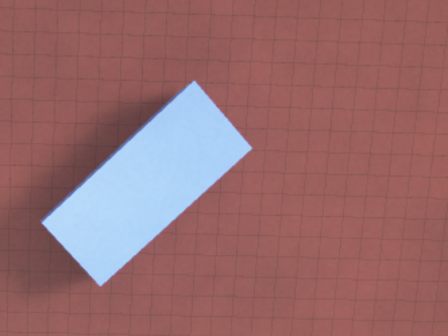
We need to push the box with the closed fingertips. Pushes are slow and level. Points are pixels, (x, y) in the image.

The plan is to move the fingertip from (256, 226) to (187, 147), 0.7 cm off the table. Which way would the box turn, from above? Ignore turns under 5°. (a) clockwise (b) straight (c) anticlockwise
c
